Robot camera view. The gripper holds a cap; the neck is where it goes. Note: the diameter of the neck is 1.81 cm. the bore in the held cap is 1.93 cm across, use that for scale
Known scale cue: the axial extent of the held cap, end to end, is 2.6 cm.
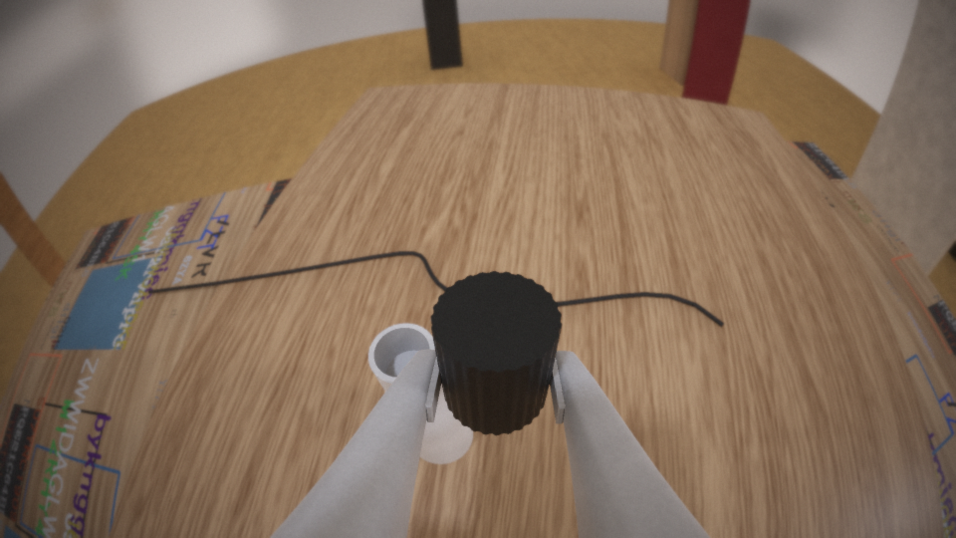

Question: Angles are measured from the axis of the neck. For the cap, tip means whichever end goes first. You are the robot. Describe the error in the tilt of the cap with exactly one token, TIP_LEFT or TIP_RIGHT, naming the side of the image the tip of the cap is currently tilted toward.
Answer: TIP_LEFT
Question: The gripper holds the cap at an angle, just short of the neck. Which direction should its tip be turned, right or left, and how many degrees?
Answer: Right, 4 degrees
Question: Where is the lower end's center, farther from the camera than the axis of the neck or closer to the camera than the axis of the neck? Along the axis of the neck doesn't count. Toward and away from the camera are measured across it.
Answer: Closer
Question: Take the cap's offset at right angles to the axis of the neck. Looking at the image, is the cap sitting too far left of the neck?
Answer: No
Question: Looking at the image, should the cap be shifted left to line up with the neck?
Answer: Yes
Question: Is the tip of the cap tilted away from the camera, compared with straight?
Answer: No
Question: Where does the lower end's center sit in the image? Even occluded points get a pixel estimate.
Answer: (495, 388)
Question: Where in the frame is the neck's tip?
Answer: (401, 351)
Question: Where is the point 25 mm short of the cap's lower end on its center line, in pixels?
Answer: (496, 319)
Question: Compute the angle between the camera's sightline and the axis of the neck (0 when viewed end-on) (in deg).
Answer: 33 degrees
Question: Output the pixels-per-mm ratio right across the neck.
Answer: 3.8
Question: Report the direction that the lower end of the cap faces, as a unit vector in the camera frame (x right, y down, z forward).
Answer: [0.01, 0.74, 0.67]
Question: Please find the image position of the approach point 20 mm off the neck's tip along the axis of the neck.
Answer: (381, 305)
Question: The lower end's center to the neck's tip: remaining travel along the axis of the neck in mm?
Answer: 3 mm
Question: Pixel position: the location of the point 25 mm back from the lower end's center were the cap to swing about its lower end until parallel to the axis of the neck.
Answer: (490, 330)
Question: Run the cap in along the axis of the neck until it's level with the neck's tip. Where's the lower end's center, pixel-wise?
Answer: (495, 393)
